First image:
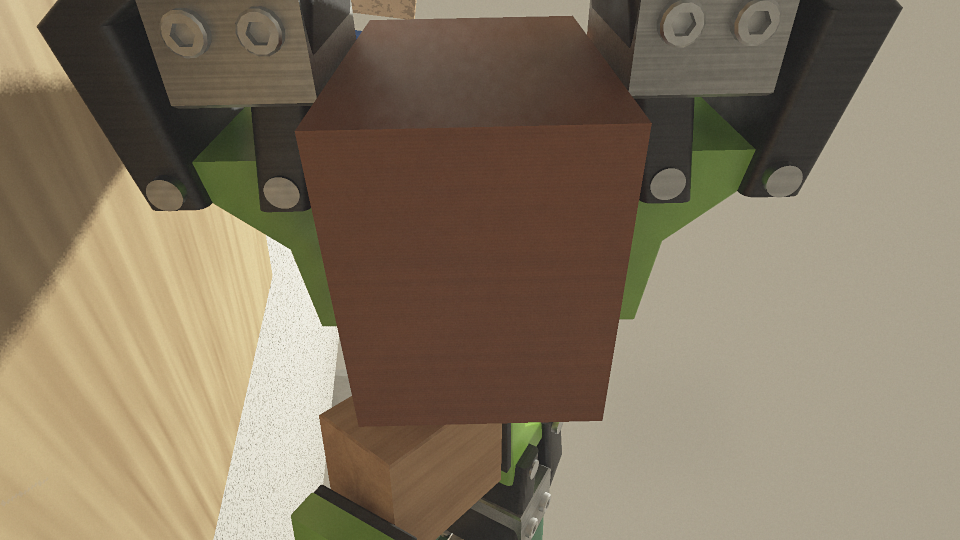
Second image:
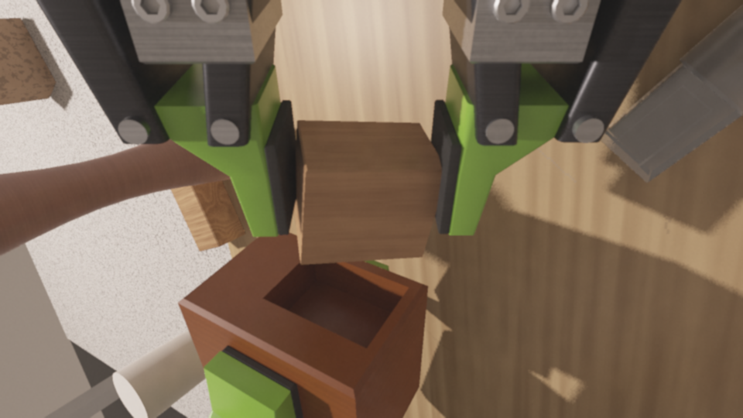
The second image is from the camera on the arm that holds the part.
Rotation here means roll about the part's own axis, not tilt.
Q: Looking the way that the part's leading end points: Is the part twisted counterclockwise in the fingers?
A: Yes
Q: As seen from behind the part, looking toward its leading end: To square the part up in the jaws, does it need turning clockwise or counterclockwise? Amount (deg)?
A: 11 deg clockwise
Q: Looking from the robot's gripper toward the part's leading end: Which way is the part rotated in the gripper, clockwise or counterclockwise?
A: Counterclockwise
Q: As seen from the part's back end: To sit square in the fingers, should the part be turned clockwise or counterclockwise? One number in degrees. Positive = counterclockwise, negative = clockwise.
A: -11
